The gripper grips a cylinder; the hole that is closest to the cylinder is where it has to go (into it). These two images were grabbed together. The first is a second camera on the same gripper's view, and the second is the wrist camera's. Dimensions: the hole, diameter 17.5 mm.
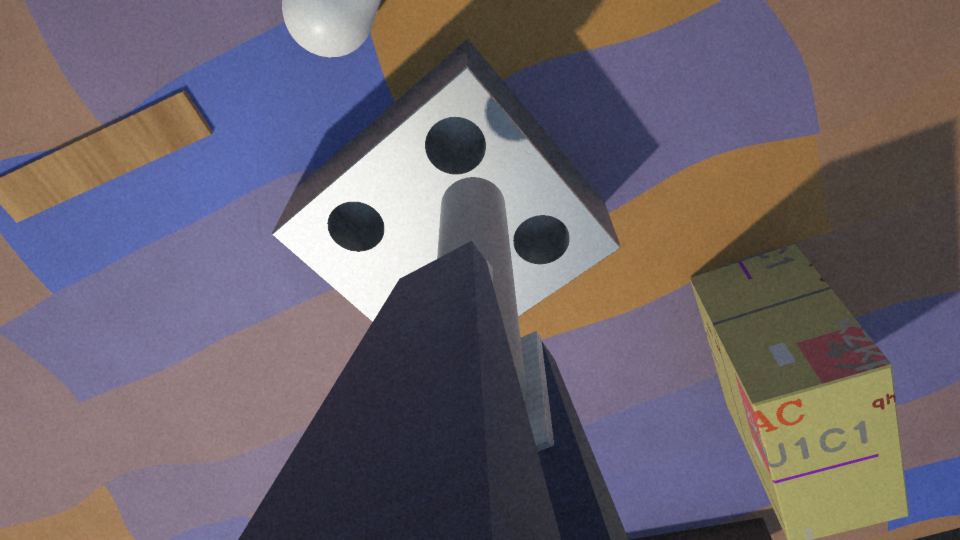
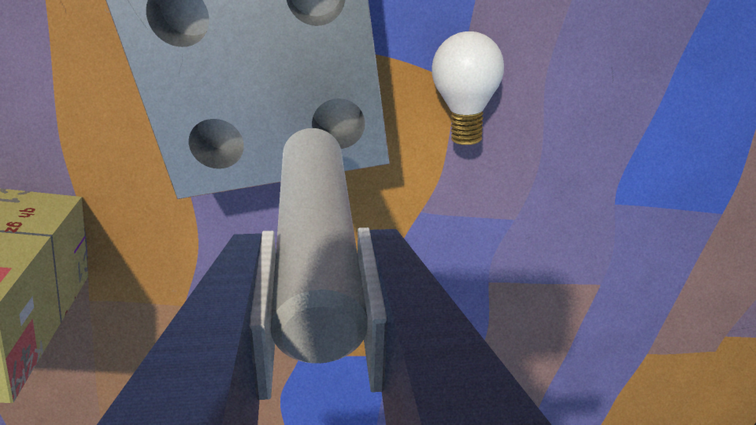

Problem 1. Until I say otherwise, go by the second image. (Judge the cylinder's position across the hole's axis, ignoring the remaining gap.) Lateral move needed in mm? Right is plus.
8.8 mm
